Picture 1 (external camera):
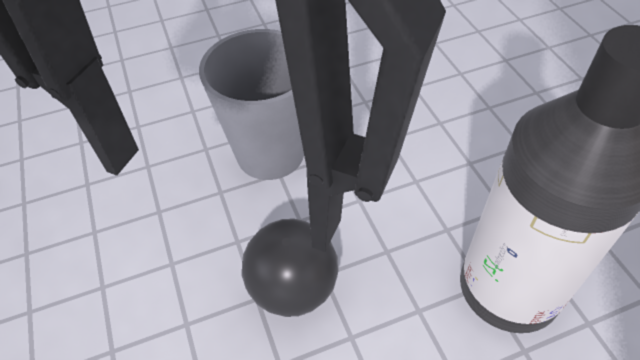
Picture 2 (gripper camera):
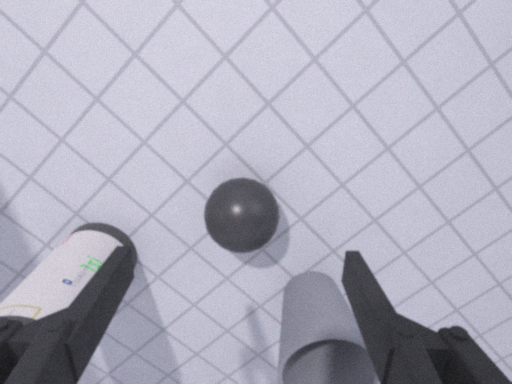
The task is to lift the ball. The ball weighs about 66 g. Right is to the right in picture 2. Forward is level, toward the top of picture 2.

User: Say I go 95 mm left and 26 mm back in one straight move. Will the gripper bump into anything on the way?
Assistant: No.
